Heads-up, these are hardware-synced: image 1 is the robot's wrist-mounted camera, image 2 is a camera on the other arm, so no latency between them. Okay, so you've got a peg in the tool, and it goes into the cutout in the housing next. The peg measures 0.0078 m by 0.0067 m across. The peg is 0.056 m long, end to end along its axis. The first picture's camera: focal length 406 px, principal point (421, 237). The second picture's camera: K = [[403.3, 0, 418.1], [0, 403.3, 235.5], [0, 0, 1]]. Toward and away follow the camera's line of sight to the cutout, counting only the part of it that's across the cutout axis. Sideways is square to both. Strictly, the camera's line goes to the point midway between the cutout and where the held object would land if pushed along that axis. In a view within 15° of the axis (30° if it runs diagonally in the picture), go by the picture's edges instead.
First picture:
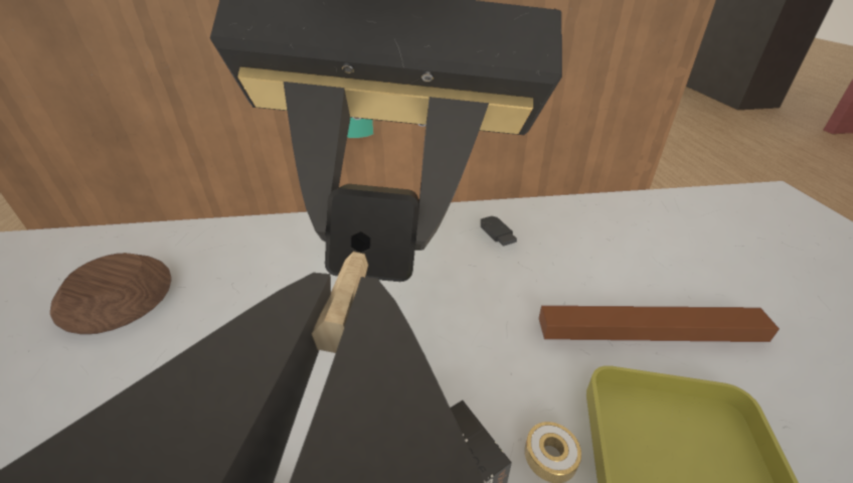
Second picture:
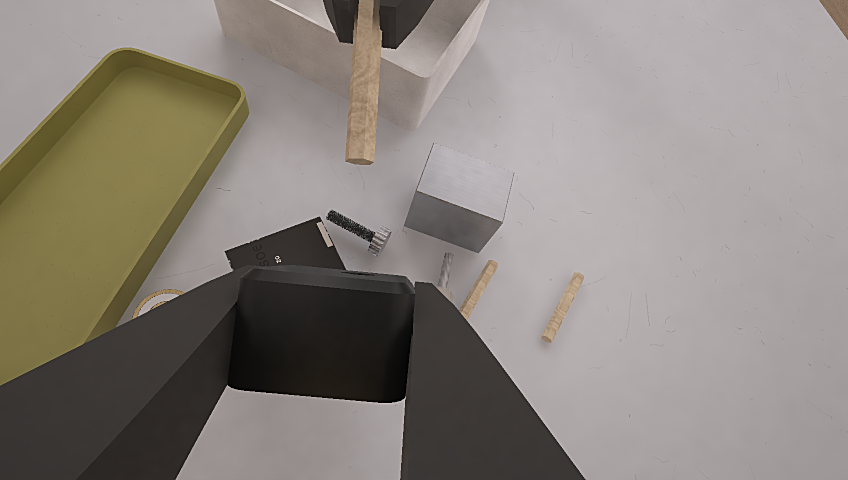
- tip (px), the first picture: (356, 262)
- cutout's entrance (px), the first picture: (360, 242)
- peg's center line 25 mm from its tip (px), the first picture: (348, 287)
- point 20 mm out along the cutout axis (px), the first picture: (352, 255)
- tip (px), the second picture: (359, 161)
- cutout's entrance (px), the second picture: (357, 273)
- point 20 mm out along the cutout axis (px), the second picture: (366, 196)
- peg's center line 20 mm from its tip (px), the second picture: (364, 86)
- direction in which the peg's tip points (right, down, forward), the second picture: [-0.06, 1.00, -0.06]
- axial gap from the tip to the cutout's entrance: 28.8 mm
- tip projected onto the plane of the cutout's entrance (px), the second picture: (347, 272)
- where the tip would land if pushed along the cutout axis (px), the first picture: (366, 243)
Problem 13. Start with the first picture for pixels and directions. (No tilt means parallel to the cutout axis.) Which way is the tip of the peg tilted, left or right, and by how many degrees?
Left, 2.4 degrees
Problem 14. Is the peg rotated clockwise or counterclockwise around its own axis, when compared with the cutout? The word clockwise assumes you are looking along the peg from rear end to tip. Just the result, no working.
counterclockwise
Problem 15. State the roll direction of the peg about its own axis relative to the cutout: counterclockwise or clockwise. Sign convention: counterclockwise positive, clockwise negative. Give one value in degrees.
21.5
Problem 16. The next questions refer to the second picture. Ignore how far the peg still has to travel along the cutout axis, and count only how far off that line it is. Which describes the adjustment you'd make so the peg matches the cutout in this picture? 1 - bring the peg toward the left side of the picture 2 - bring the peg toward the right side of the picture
2
